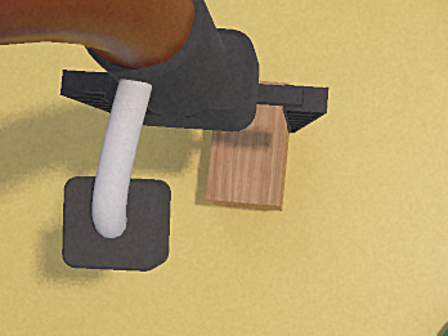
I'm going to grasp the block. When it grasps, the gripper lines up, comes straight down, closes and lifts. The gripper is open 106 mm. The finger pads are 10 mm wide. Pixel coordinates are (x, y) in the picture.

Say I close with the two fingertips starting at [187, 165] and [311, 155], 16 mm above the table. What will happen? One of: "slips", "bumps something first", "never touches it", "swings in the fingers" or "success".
success
